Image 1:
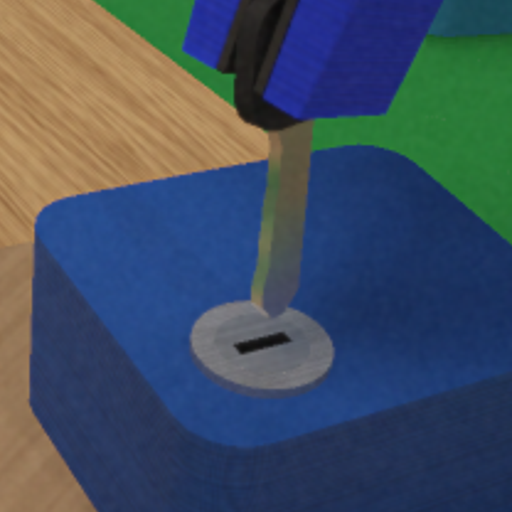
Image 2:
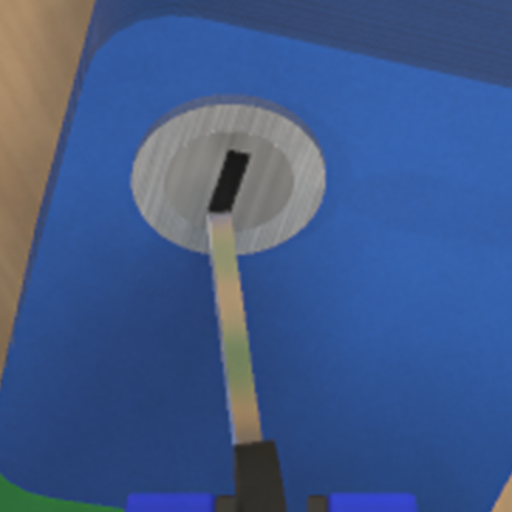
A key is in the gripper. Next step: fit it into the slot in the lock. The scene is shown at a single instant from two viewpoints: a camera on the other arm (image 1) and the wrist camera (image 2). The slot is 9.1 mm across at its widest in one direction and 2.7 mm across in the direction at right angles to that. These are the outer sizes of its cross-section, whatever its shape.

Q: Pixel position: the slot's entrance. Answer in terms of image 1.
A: (262, 343)

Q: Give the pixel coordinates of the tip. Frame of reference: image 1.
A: (272, 313)

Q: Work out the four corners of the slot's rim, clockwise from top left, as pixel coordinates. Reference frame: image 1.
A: (232, 344), (283, 331), (292, 341), (240, 355)

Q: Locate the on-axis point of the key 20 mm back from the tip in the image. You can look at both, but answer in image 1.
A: (282, 190)

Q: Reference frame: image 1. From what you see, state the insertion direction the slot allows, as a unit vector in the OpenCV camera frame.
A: [-0.12, 0.77, 0.63]

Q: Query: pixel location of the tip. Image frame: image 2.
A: (218, 221)

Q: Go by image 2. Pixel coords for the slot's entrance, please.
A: (229, 182)

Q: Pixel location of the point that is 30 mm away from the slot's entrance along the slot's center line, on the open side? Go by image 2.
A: (225, 411)

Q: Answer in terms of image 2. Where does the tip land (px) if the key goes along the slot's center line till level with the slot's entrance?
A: (219, 180)

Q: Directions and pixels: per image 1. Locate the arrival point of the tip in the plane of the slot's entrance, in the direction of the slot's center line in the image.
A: (266, 347)

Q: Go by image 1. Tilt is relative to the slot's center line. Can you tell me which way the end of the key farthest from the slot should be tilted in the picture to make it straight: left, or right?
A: Right

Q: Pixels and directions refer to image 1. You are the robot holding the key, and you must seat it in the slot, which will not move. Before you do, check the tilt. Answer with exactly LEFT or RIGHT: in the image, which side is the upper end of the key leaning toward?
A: LEFT

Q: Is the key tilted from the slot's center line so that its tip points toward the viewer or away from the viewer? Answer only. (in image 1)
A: Toward

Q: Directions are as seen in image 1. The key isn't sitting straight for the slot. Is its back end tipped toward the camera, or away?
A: Away

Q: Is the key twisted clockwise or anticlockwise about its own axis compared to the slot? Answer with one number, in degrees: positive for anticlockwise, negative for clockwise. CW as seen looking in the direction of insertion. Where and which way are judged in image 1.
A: 17

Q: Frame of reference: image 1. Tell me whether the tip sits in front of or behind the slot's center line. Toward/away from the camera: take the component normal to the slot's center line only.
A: In front
